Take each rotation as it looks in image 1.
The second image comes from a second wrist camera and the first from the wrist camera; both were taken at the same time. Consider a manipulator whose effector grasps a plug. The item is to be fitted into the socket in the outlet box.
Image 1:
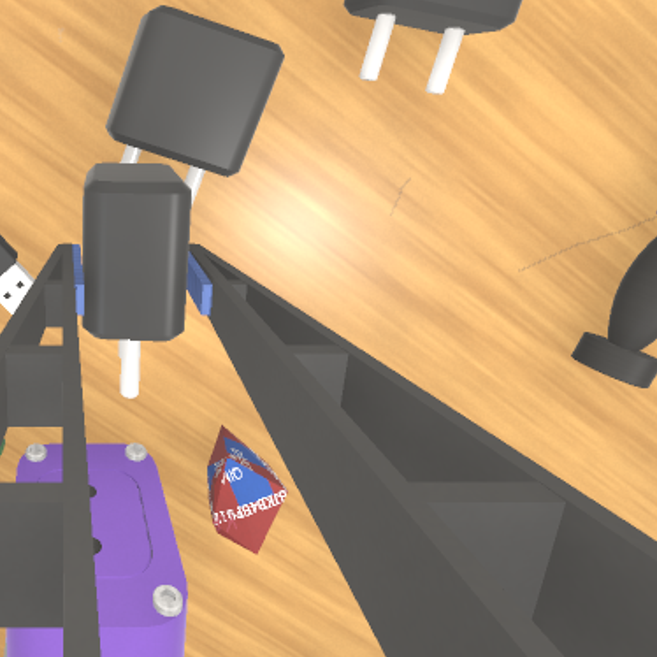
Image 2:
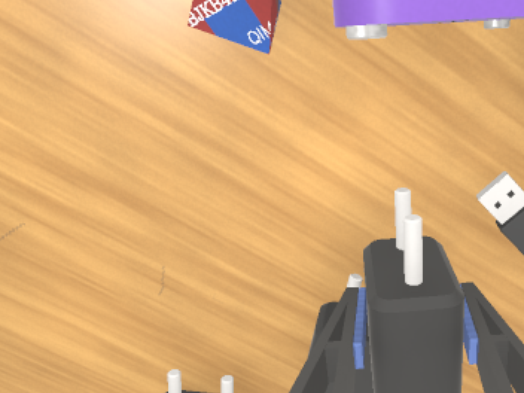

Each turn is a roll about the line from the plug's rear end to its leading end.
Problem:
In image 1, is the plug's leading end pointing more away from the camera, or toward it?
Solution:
away

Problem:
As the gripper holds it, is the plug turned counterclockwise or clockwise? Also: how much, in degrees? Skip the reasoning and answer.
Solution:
clockwise, 5°
